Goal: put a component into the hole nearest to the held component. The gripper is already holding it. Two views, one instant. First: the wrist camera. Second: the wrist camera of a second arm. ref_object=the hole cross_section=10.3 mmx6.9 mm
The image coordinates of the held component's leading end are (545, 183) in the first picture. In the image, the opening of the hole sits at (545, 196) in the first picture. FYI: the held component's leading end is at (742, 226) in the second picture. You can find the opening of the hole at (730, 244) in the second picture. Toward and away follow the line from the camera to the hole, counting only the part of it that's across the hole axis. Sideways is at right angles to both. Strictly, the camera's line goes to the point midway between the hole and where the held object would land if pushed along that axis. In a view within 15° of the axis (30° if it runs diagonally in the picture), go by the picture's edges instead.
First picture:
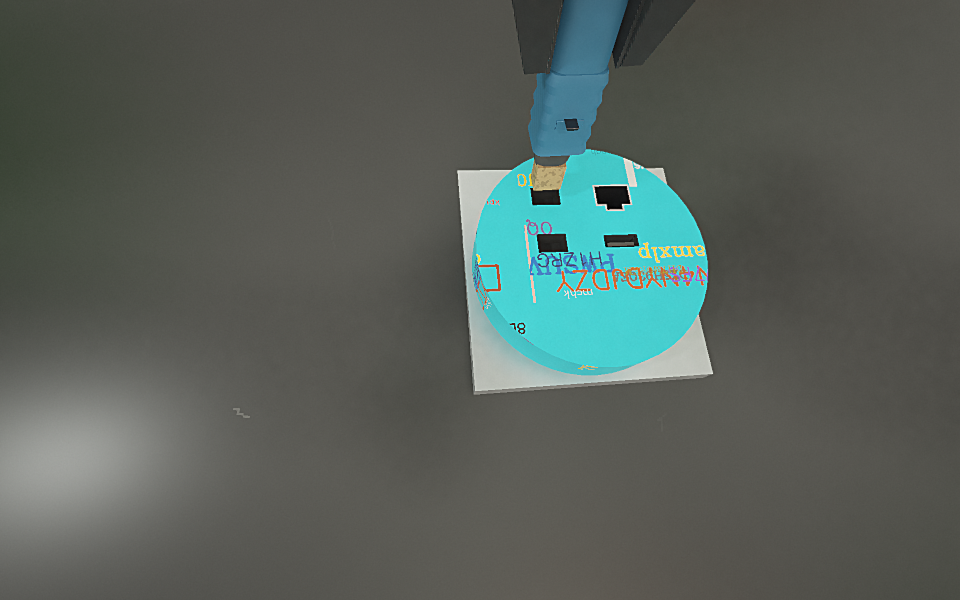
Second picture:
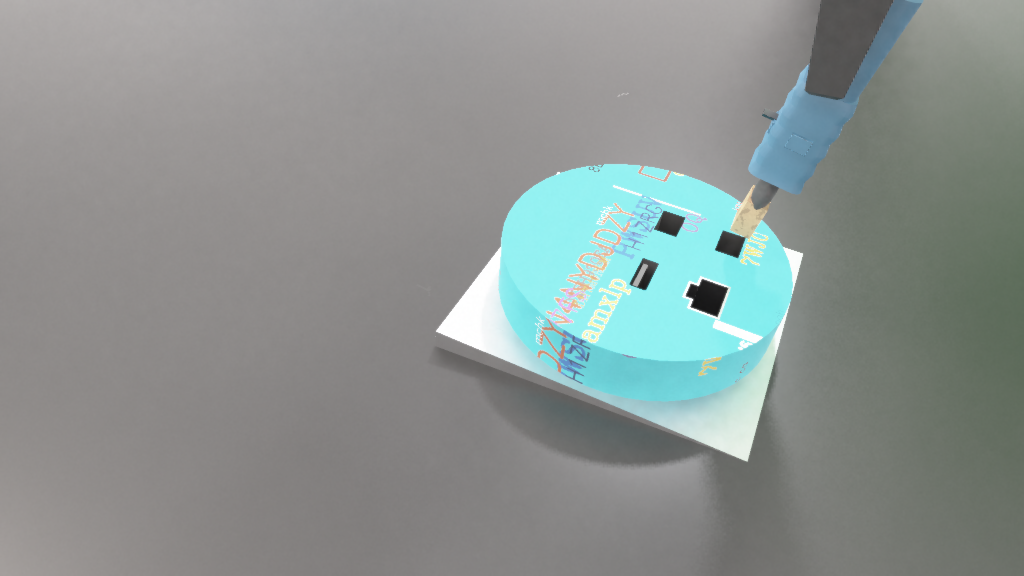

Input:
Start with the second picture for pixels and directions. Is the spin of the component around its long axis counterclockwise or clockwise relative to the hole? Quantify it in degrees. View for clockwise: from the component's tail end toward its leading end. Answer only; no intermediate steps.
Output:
0°

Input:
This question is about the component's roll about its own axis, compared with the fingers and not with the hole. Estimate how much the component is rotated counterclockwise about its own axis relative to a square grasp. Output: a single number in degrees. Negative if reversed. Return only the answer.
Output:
1

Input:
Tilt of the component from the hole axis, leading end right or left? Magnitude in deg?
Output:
9° left

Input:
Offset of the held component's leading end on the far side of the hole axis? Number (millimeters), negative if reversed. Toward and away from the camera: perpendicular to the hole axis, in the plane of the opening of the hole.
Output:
1.4
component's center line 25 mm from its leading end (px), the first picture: (559, 124)
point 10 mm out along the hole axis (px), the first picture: (552, 180)
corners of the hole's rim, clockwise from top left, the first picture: (530, 188), (558, 187), (561, 204), (532, 205)
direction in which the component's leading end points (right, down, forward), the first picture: [-0.04, 0.46, 0.89]
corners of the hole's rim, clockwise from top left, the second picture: (722, 229), (746, 237), (738, 258), (714, 250)
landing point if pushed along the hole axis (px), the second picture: (735, 242)
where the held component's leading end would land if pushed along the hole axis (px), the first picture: (541, 193)

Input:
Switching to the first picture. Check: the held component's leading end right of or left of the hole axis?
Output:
left
